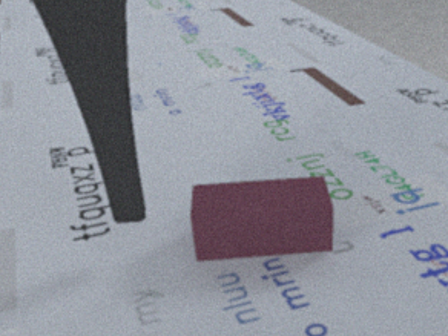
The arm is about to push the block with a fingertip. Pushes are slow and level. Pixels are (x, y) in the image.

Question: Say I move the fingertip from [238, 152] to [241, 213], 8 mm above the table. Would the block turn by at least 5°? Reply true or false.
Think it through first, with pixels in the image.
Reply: In the image, it goes mostly down.
The center of mass is at [261, 217].
The push's line passes left of the center of mass.
Pushing down, left of the center of mass, turns it counterclockwise.
Answer: true
